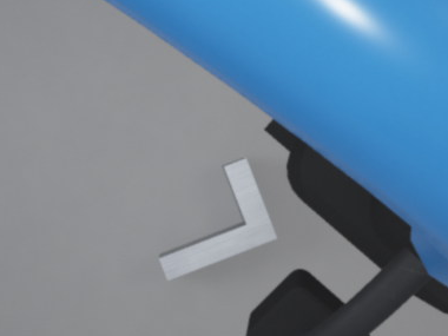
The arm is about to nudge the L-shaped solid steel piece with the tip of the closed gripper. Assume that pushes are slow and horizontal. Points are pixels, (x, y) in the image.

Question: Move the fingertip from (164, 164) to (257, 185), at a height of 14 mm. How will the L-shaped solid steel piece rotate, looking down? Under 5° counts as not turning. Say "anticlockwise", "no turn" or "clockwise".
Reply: clockwise
